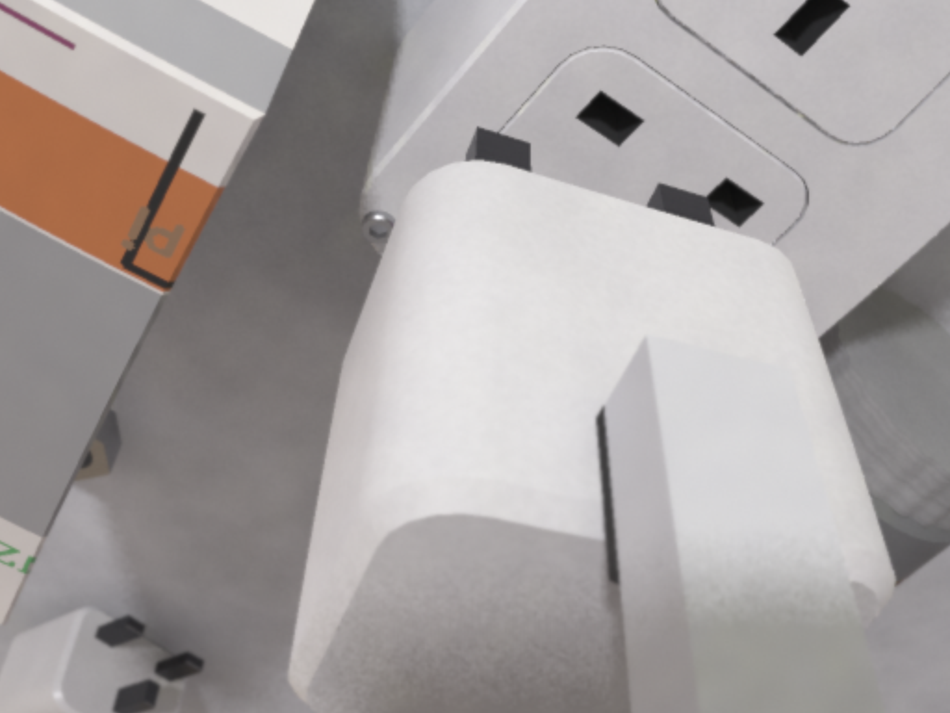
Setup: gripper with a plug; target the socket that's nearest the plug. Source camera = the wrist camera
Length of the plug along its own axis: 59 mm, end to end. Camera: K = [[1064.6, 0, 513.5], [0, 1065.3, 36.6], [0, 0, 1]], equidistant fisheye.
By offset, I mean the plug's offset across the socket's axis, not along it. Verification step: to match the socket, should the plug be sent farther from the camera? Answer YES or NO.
YES
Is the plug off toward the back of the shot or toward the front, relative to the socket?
Toward the front
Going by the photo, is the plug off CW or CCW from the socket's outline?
It's off 17° CCW.
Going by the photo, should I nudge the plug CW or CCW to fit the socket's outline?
Nudge it 17° CW.
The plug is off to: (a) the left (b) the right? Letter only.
a
